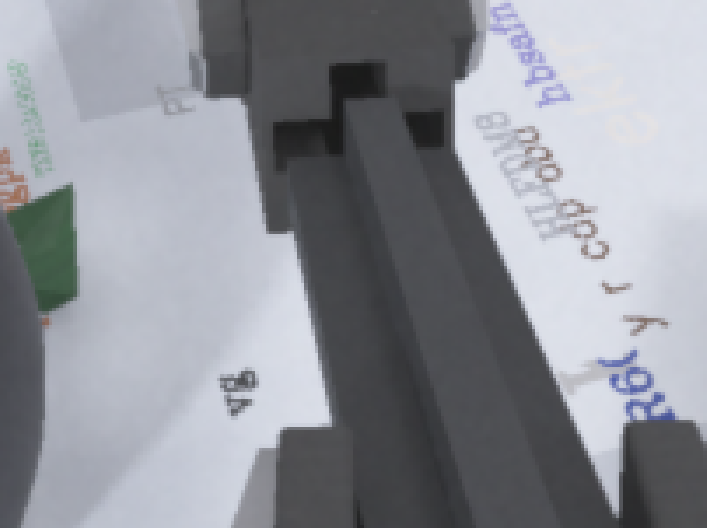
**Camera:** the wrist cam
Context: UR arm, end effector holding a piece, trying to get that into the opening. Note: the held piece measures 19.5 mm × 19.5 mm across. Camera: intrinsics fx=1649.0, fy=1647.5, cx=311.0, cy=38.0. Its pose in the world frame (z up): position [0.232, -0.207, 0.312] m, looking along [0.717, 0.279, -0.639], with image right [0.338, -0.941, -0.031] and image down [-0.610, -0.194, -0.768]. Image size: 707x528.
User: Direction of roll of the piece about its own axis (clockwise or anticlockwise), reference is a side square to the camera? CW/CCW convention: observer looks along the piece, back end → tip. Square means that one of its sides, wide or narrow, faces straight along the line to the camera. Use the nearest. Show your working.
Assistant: Across its tip, its midline runs from (286, 182) to (454, 169)
Square to the camera, that would run from (290, 201) to (452, 150)
So it's rolled about 15° clockwise
=> clockwise

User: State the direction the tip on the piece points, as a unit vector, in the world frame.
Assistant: [0.85, 0.43, -0.31]

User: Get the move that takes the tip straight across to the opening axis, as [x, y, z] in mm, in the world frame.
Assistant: [0.3, 0.8, 2.0]

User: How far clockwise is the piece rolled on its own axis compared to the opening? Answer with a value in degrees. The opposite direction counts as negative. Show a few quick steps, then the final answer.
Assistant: Across its tip, its midline runs from (286, 182) to (454, 169)
Matched to the opening, that would run from (286, 182) to (454, 169)
So it's rolled about 0°
=> 0

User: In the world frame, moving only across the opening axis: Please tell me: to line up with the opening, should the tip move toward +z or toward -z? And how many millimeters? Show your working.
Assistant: Move to the right ≈ -0.1 mm, along [0.50, -0.84, 0.21]
Move away from the viewer ≈ -2.1 mm, along [-0.17, -0.33, -0.93]
z: -0.1 × 0.21 + -2.1 × -0.93 = 1.9 mm
=> +z, 1.9 mm

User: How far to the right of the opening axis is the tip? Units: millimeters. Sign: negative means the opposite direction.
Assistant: 0.1

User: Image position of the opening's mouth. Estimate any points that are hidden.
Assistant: (359, 142)

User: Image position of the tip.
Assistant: (371, 175)

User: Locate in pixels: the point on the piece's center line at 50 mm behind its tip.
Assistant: (451, 429)

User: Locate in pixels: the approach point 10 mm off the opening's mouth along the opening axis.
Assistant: (371, 179)

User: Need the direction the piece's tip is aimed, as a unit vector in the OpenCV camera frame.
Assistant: [-0.11, -0.36, 0.93]

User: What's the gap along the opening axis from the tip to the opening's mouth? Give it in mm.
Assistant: 5.0 mm

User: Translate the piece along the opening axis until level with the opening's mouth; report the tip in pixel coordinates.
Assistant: (365, 157)

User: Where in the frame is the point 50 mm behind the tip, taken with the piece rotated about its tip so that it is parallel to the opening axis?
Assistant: (451, 429)
